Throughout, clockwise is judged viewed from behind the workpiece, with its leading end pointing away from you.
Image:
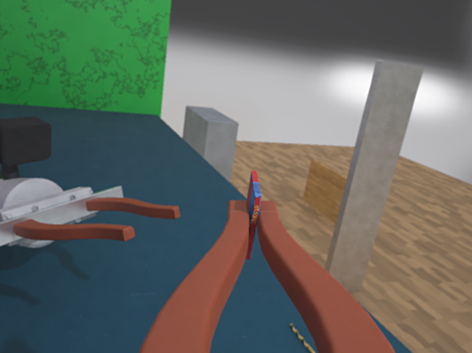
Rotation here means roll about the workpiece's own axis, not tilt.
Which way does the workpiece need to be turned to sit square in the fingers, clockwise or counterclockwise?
counterclockwise

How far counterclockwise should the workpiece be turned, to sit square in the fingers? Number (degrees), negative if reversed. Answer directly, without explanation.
8
